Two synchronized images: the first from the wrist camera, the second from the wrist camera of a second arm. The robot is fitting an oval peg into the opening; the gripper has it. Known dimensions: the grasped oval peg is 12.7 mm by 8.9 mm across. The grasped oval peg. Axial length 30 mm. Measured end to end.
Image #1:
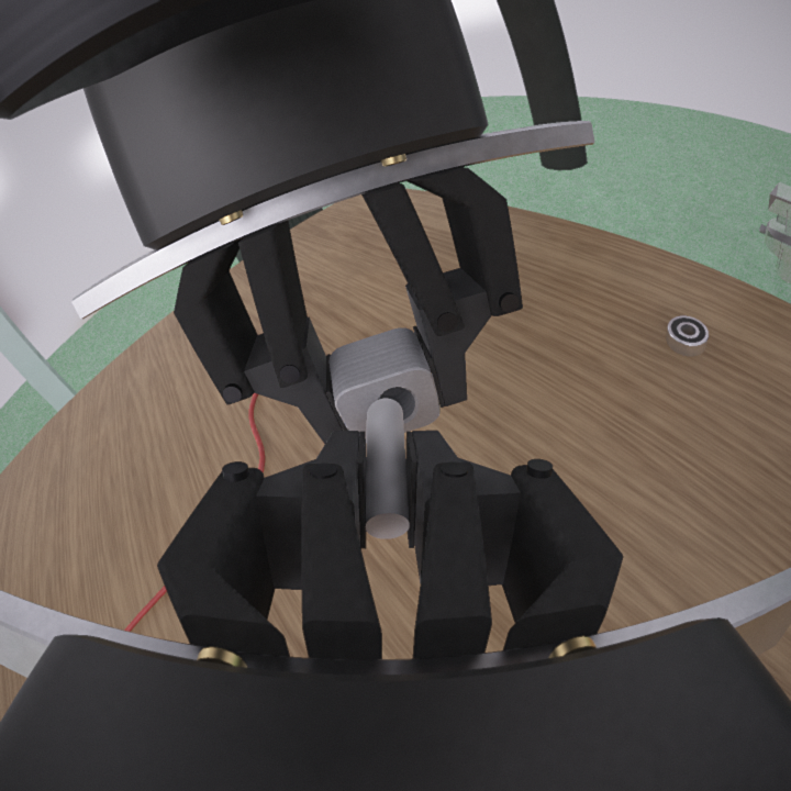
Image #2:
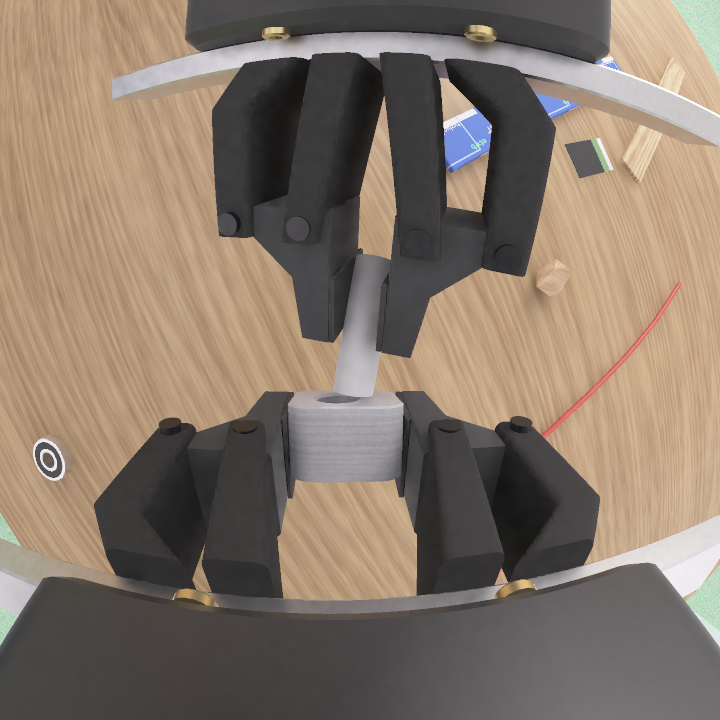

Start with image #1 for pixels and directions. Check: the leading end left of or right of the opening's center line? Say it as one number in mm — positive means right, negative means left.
-3.7
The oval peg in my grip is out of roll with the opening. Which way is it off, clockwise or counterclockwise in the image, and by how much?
Clockwise, by 18°.
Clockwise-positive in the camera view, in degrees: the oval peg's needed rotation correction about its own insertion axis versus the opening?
-18°
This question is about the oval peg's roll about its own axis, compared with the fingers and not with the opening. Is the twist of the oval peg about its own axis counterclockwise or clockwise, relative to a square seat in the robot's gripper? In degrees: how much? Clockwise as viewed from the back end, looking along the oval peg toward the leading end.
clockwise, 3°
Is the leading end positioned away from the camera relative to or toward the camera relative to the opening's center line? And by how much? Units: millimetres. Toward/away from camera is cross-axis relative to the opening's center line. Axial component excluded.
away, 0.4 mm
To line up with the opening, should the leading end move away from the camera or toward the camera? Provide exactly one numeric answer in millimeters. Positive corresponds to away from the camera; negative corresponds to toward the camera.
-0.4
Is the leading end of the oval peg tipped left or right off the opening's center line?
right
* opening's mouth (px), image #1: (397, 406)
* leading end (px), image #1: (384, 415)
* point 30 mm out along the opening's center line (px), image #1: (427, 512)
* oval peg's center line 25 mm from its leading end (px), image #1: (386, 506)
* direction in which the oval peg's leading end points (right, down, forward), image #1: [-0.03, -0.73, 0.68]
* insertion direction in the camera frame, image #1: [-0.20, -0.71, 0.68]
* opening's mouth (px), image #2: (336, 397)
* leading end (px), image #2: (353, 391)
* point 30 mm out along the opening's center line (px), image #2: (337, 264)
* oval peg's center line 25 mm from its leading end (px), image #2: (372, 281)
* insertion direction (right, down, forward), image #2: [-0.01, 1.00, 0.07]
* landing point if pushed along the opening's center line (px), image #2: (353, 397)
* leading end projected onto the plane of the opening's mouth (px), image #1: (383, 411)
